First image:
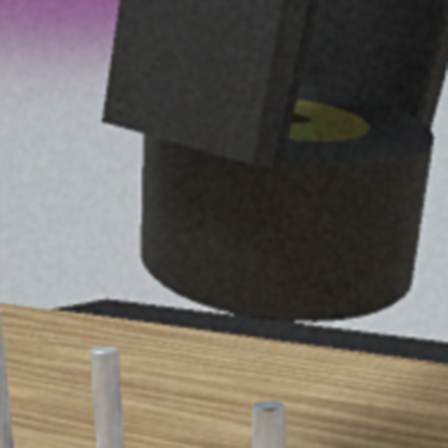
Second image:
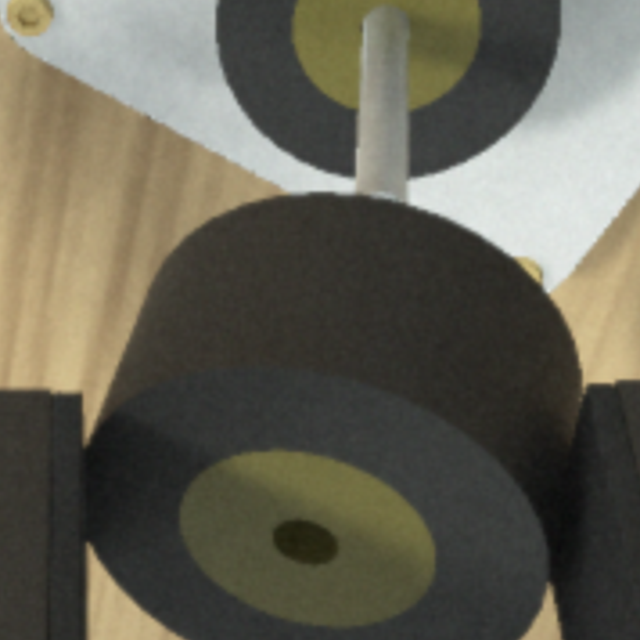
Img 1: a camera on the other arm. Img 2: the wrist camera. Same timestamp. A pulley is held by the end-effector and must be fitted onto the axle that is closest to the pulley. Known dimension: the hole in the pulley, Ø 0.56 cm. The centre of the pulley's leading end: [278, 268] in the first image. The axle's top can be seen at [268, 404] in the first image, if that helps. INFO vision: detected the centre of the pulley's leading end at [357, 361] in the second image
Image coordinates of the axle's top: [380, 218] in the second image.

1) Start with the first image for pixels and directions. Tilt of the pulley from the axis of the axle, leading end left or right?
Left

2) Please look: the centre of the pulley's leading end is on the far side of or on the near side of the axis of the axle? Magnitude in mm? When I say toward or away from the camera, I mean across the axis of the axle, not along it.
Near side, 2.6 mm

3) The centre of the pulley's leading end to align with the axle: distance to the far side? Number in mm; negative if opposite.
2.6

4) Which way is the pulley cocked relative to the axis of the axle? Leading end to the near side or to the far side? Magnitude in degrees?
Far side, 13 degrees

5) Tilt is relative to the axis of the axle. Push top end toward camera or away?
away
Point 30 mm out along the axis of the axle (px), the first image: [264, 202]
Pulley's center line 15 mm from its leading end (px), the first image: [287, 166]
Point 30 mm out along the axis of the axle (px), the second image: [374, 394]
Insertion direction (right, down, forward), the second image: [0.13, -0.60, 0.79]
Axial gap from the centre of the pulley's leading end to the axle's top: 20.9 mm
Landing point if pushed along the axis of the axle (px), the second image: [363, 242]
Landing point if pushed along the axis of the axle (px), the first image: [280, 408]
